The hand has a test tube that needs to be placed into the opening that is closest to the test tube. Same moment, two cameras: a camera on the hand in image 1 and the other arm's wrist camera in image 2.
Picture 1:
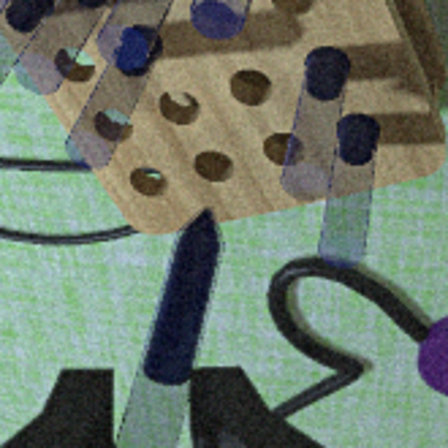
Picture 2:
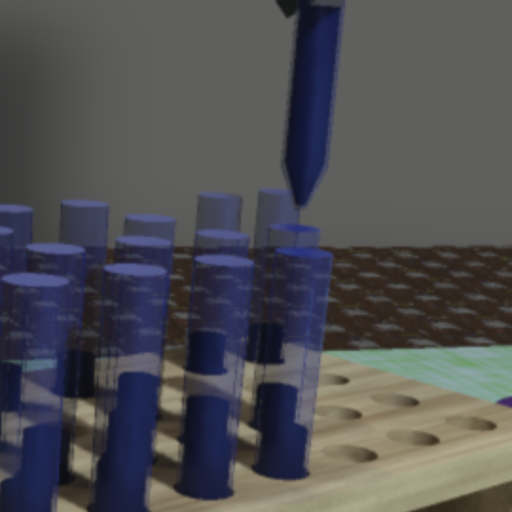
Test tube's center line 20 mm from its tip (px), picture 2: (309, 110)
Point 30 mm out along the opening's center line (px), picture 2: (282, 253)
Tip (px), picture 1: (207, 210)
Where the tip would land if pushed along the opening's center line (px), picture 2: (280, 391)

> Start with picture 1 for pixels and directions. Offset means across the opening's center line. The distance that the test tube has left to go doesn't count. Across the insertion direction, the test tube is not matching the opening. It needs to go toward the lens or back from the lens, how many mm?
Toward the lens, 3 mm.
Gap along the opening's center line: 39 mm
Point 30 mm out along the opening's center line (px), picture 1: (225, 171)
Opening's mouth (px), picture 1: (251, 87)
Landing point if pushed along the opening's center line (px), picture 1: (244, 94)

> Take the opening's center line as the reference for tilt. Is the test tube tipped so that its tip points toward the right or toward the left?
Its tip points toward the left.

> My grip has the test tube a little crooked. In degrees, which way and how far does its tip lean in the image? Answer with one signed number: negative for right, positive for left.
3°
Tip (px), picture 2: (299, 209)
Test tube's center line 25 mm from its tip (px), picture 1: (183, 305)
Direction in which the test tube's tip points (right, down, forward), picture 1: [0.25, -0.54, 0.81]
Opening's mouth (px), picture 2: (267, 390)

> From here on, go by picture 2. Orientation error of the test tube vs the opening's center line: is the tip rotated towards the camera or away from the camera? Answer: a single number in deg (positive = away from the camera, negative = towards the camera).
-3

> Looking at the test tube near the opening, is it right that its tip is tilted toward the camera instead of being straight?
Yes
